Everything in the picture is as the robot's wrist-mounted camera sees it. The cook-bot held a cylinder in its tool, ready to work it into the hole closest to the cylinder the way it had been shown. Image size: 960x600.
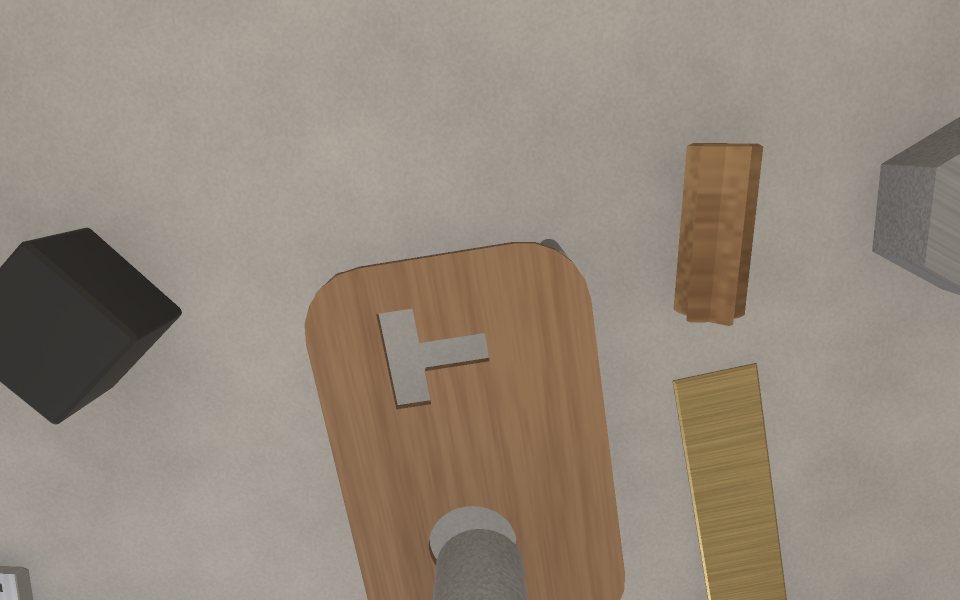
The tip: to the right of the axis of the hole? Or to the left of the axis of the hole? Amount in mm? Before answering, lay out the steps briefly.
Tip at (479, 561), hole at (472, 545)
Gap along the axis ≈ 2.0 mm
Pushed straight in, it lands at (479, 555)
Its miss has a component of 7.3 px to the right
Scale that way ≈ 4.64 px/mm
Offset = 7.3 / 4.64 = 1.6 mm
Final answer: 1.6 mm right
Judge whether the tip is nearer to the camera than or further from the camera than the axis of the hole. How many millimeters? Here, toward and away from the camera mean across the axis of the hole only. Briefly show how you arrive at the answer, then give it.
Tip at (479, 561), hole at (472, 545)
Gap along the axis ≈ 2.0 mm
Pushed straight in, it lands at (479, 555)
Its miss has a component of 10.1 px further from the camera
Scale that way ≈ 4.05 px/mm
Offset = 10.1 / 4.05 = 2.5 mm
Final answer: 2.5 mm further
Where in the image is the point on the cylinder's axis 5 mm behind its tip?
(479, 577)
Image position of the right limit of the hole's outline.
(516, 545)
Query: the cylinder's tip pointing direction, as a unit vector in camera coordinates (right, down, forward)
[0.00, -0.25, 0.97]
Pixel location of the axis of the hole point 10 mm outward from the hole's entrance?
(472, 576)
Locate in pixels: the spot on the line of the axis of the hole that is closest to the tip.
(472, 551)
